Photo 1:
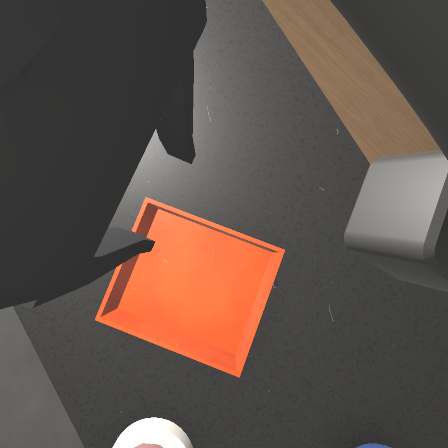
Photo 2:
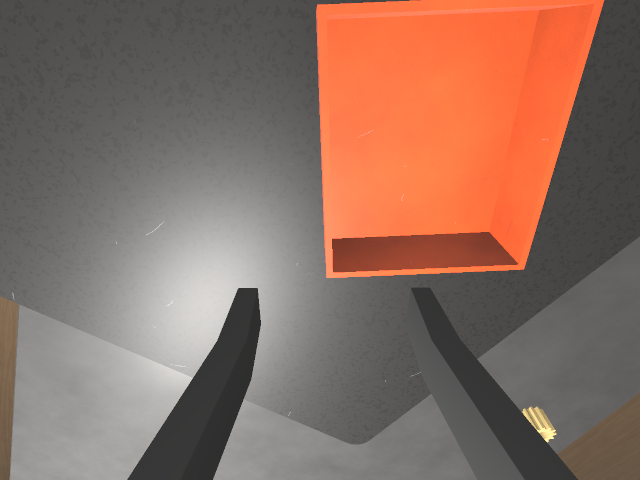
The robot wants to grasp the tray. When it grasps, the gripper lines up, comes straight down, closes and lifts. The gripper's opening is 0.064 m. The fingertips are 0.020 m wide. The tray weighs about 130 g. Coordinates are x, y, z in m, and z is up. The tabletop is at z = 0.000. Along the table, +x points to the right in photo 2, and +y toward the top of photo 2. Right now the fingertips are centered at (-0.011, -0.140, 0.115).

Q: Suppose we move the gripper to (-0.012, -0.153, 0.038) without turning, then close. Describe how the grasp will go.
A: It's held firmly, and lifts cleanly.

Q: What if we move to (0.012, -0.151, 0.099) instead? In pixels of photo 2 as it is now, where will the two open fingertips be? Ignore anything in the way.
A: (314, 303) and (445, 303)

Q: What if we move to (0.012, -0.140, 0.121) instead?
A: (313, 316) and (466, 315)
